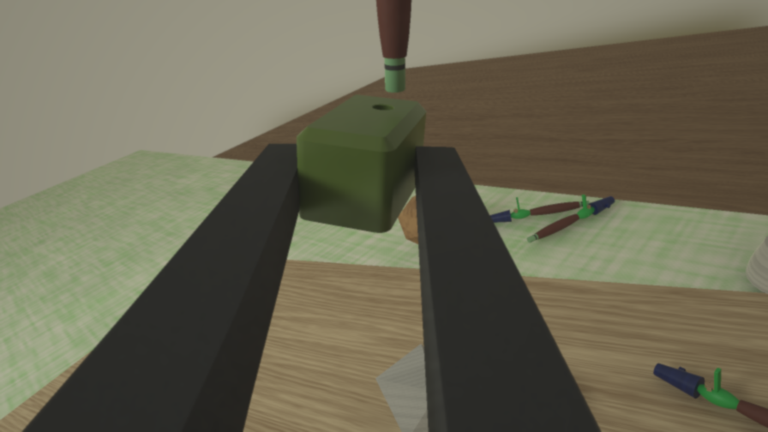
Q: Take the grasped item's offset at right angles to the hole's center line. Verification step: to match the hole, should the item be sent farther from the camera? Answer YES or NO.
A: NO
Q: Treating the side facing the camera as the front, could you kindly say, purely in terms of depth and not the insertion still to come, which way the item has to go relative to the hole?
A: Toward the front
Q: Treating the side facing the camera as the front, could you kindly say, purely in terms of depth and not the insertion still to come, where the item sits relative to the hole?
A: Behind it
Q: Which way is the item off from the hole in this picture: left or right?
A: right
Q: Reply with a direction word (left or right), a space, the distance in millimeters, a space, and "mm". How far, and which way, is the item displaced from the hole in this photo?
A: right 2.1 mm
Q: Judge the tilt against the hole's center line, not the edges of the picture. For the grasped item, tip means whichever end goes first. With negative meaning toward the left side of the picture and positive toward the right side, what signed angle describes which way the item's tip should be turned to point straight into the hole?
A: -4°
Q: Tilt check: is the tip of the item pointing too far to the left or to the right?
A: right
